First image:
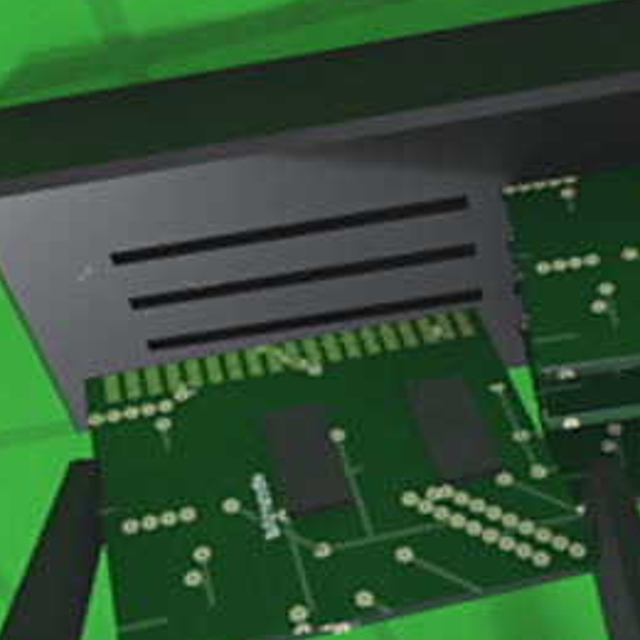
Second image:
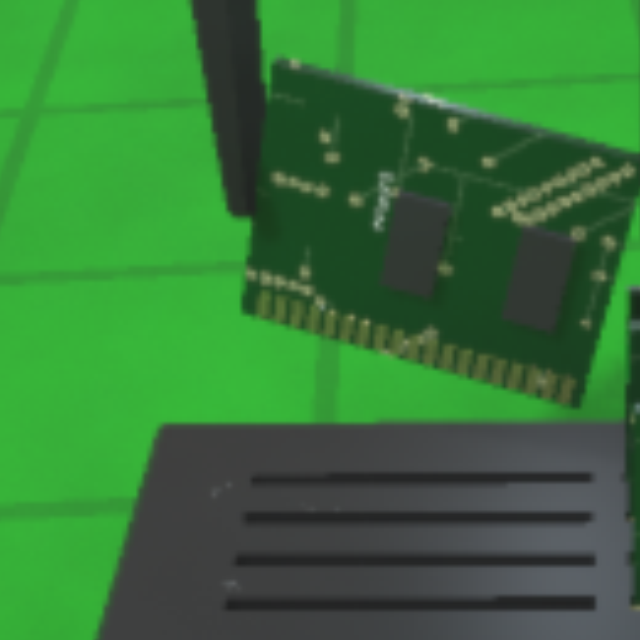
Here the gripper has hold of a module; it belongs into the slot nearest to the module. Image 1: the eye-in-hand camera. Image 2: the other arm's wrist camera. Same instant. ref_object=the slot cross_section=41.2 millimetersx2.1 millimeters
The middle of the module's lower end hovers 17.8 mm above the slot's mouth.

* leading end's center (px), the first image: [285, 346]
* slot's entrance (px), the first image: [287, 231]
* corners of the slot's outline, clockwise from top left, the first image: [108, 253], [467, 194], [469, 208], [114, 266]
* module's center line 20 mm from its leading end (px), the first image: [333, 498]
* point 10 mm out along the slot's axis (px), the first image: [287, 292]
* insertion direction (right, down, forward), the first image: [-0.03, -0.65, 0.76]
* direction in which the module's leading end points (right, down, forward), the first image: [-0.25, -0.60, 0.76]
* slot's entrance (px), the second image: [420, 478]
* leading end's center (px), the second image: [409, 358]
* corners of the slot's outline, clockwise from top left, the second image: [253, 474], [592, 471], [592, 483], [250, 485]
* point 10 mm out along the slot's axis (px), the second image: [415, 412]
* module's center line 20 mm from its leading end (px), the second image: [438, 211]
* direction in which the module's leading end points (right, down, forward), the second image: [-0.16, 0.79, 0.59]
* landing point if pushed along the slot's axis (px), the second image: [418, 478]
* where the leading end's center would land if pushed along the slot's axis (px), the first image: [285, 231]
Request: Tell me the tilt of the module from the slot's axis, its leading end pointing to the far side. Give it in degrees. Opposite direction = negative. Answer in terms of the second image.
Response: 2
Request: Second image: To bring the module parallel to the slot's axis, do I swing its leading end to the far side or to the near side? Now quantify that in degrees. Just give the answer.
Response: 2° to the near side
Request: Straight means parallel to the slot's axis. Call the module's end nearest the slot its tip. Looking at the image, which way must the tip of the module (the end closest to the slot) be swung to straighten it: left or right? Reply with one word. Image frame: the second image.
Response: right
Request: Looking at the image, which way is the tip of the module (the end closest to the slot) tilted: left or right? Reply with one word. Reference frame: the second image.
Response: left
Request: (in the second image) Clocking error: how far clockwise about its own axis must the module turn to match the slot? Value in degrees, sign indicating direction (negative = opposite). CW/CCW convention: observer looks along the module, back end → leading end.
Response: -11
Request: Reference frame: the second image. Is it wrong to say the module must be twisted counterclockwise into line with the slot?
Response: No
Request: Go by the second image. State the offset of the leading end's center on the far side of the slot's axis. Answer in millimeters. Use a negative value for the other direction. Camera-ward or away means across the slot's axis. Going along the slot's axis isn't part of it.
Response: 0.0
